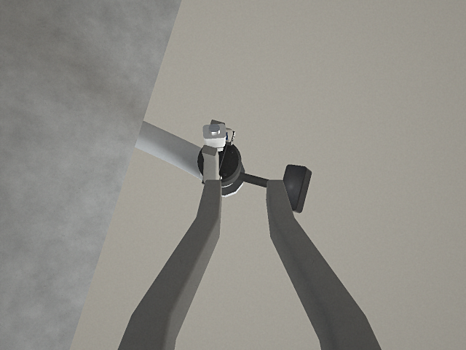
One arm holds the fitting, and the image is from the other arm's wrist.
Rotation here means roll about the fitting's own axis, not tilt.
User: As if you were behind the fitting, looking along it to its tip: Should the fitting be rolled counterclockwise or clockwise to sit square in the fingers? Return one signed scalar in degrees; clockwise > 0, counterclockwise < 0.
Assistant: -22

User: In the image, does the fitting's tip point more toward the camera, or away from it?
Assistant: toward

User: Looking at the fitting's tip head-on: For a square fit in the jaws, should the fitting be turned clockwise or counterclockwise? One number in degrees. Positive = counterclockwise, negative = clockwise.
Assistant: -22

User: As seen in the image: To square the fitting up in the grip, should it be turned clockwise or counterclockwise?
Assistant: clockwise
